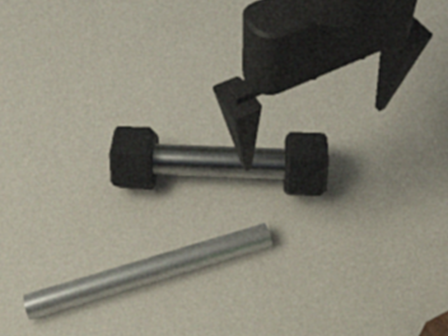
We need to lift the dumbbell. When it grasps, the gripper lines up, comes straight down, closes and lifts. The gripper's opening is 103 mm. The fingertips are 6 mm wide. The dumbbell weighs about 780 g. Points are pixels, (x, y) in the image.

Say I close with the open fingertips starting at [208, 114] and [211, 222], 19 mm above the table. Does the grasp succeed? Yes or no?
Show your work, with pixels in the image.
Way in: clear.
The fingers overlap it by 15 mm from their tips.
Width at the pads: 24 mm
Once gripped, the pads press on it about 5° from head-on.
Weight: about 780 g
Center of mass: [219, 161], 8 mm horizontally from the middle of where it's gripped
The pads can hold that.
Answer: Yes
